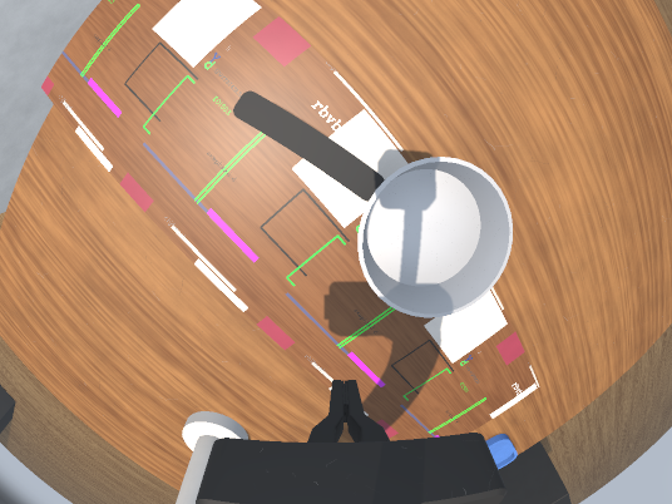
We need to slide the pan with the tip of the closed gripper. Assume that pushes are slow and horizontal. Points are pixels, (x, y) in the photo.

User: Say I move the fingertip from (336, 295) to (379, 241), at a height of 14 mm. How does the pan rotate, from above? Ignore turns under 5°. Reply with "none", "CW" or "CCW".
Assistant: CW

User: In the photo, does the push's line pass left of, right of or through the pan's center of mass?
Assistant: Left of it

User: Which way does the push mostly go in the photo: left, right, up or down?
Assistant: up
